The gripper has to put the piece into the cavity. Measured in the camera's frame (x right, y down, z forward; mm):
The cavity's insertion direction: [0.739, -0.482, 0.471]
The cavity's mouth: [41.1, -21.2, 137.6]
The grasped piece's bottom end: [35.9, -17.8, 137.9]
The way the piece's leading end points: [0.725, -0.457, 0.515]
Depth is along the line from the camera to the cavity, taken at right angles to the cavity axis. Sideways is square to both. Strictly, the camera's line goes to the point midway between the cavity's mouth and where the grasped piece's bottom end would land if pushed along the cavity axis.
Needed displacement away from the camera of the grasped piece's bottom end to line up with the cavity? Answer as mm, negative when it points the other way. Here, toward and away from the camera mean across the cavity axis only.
-3.2
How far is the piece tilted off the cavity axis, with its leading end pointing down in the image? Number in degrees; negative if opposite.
1
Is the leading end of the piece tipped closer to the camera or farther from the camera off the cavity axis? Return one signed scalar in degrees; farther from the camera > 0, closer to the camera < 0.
3
